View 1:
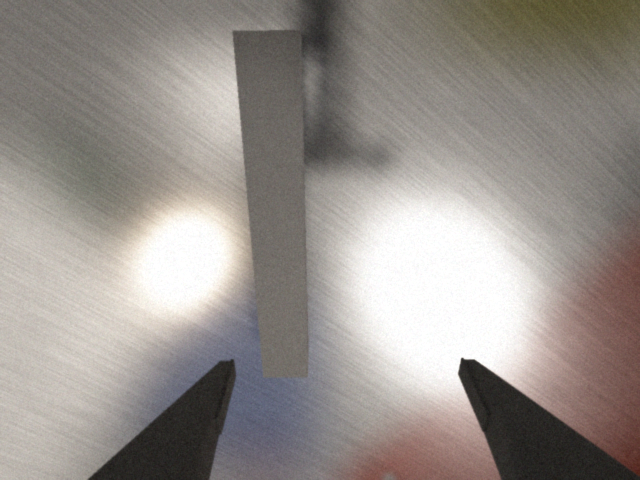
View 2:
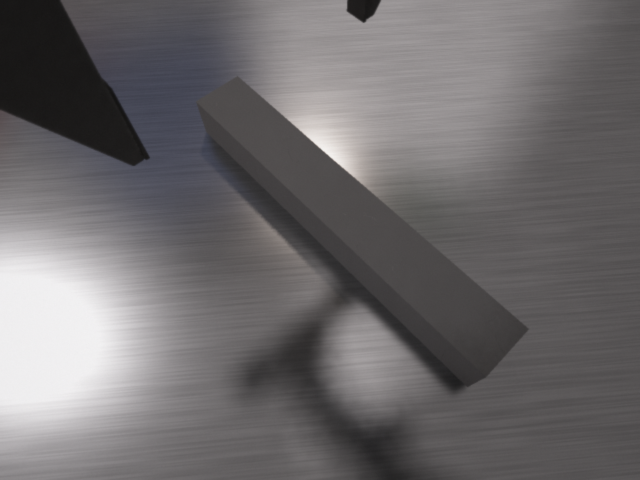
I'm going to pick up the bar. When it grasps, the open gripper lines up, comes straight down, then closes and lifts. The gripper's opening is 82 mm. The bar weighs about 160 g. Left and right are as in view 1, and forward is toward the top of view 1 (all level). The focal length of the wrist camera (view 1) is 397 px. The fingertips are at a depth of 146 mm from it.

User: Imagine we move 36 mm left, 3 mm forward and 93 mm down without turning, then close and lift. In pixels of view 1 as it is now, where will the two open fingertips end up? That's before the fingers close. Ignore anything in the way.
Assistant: (202, 246) and (345, 245)

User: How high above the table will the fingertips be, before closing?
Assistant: 33 mm

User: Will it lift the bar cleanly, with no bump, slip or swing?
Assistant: No.

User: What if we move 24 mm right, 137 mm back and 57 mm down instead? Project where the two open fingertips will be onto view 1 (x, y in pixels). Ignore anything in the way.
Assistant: (308, 466) and (435, 465)

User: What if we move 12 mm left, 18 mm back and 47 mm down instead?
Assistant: (231, 325) and (397, 324)

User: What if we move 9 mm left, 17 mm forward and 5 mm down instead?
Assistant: (208, 319) and (435, 318)

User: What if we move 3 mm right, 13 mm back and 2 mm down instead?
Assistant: (246, 389) and (458, 388)
